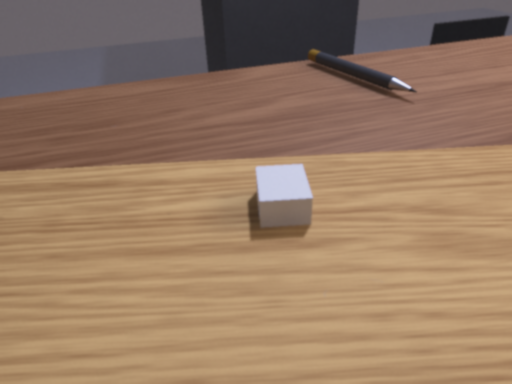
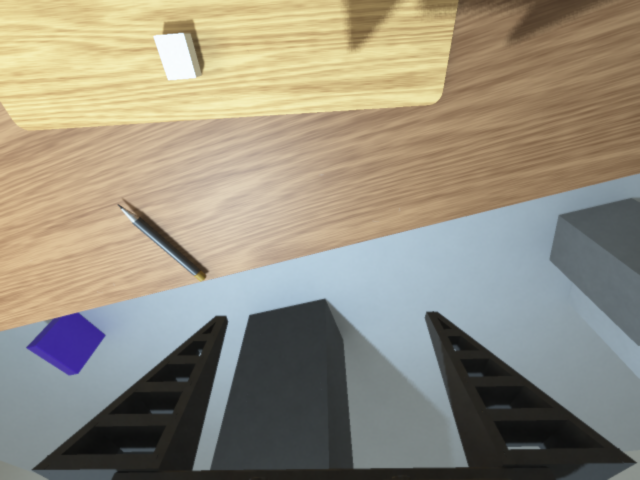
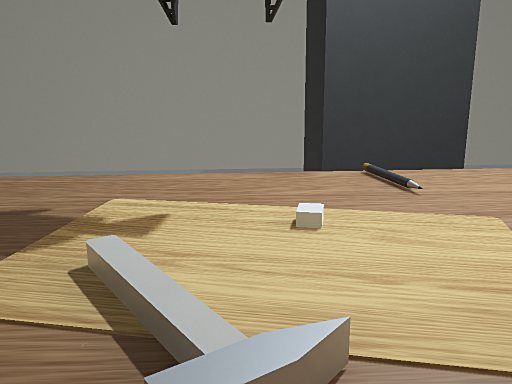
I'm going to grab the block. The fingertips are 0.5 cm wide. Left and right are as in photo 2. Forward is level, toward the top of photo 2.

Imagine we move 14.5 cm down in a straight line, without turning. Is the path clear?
Yes
